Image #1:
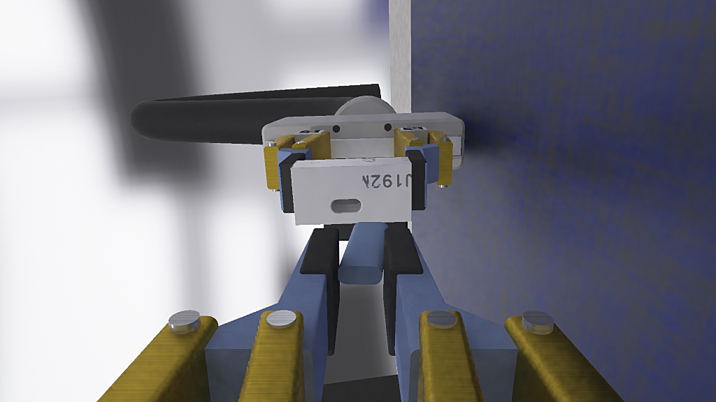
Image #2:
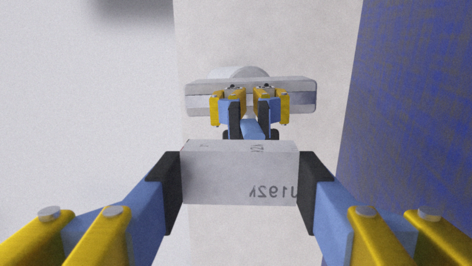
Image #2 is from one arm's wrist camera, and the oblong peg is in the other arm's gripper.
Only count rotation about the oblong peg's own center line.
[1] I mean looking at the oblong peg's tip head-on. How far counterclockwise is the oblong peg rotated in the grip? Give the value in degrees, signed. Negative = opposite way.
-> -2.0
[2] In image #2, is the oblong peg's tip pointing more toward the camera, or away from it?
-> Toward
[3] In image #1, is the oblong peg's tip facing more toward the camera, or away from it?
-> Away
